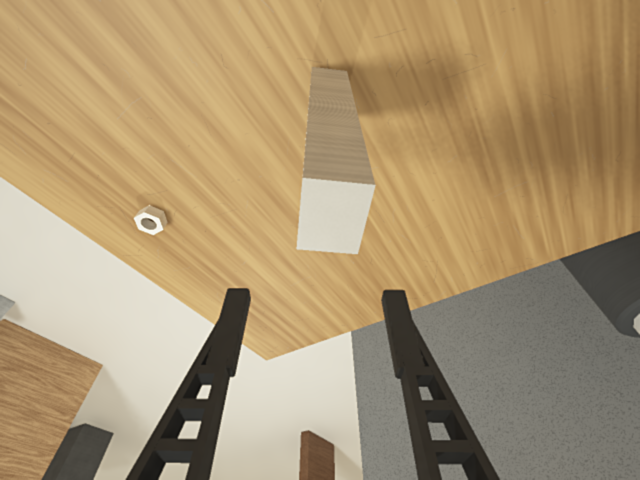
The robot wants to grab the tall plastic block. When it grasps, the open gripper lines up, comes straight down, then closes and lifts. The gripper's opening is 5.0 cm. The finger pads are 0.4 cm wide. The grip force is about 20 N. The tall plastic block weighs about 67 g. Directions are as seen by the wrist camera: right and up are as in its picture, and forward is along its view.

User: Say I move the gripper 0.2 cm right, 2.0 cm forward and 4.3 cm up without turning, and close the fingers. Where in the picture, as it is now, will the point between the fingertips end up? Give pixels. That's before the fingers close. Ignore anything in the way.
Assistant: (320, 188)

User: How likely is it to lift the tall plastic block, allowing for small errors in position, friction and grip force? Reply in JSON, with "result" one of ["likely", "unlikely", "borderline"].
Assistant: {"result": "borderline"}
